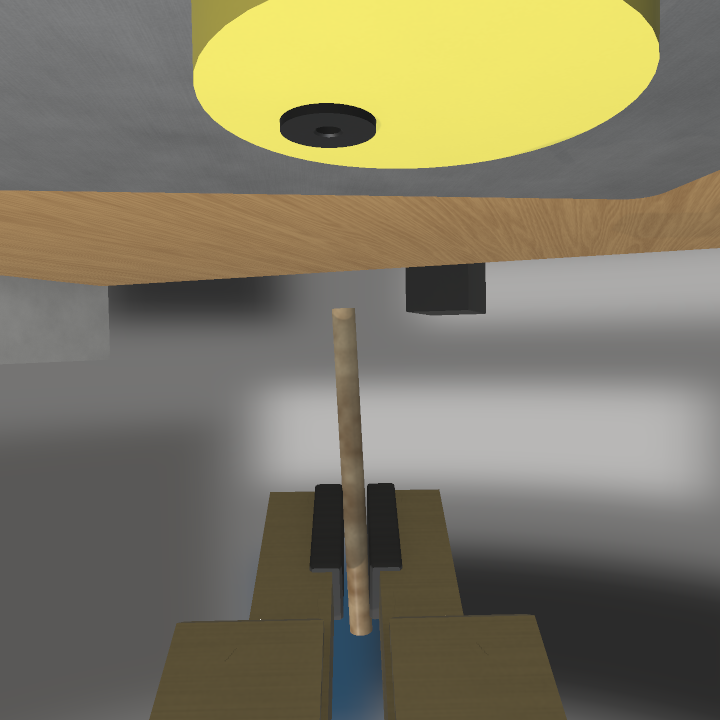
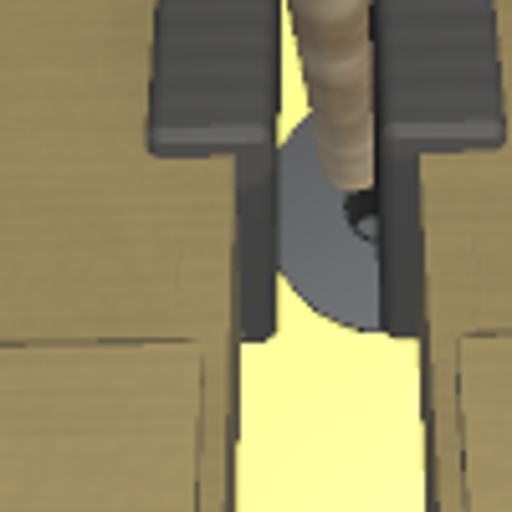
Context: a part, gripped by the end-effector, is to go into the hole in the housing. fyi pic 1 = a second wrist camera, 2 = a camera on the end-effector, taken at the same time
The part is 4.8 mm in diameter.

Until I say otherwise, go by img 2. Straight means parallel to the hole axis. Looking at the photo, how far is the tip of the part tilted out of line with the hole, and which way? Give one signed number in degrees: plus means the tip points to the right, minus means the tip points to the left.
2°
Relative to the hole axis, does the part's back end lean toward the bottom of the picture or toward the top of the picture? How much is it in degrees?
1° up
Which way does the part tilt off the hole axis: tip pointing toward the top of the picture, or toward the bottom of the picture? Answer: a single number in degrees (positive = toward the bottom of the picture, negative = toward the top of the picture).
1
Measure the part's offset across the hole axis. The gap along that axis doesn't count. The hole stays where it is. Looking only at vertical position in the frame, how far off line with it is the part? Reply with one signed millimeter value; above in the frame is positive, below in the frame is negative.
-2.9 mm
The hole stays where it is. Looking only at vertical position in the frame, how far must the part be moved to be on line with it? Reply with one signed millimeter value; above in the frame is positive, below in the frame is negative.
+2.9 mm
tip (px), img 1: (343, 308)
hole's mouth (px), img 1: (328, 131)
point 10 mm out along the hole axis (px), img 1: (329, 180)
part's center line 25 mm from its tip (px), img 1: (350, 428)
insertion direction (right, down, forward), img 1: [-0.01, -1.00, -0.04]
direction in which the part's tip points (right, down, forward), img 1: [-0.05, -1.00, -0.06]
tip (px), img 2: (353, 155)
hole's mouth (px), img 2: (380, 205)
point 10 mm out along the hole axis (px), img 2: (382, 183)
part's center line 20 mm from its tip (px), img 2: (342, 88)
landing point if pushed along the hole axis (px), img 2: (350, 240)
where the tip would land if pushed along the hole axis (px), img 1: (340, 126)
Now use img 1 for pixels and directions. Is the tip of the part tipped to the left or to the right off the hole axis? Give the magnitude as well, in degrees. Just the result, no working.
2° left
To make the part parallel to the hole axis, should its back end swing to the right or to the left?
left
